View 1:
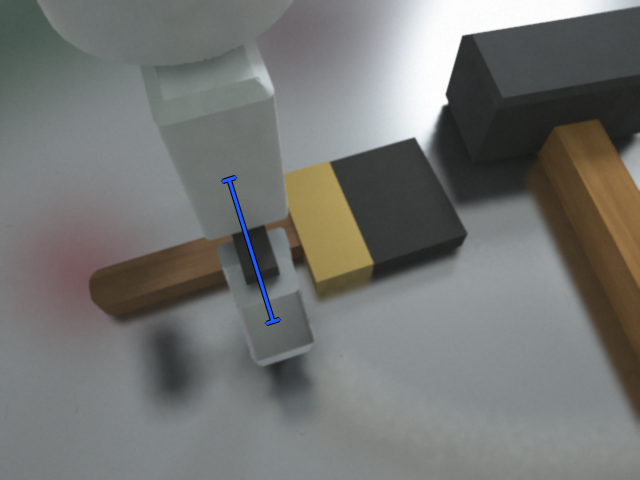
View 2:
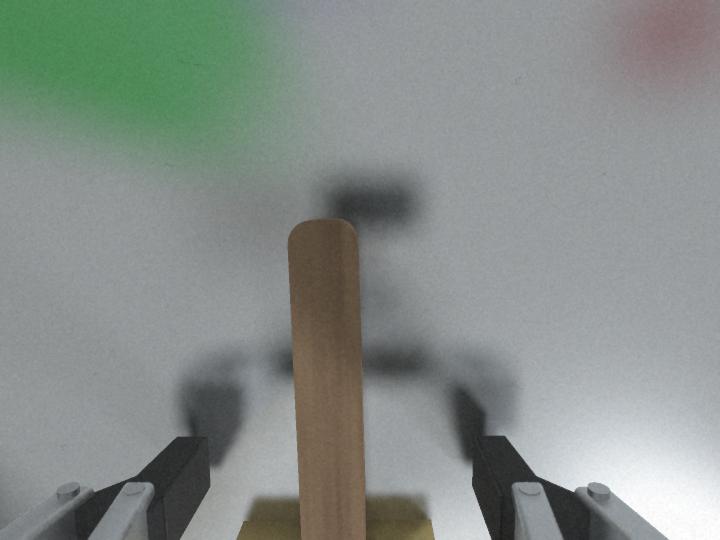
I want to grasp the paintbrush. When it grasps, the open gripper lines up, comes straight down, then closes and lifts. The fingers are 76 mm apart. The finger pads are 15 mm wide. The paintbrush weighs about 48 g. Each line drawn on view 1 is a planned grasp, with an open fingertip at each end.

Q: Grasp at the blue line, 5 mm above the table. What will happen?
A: It's held firmly, and lifts cleanly.
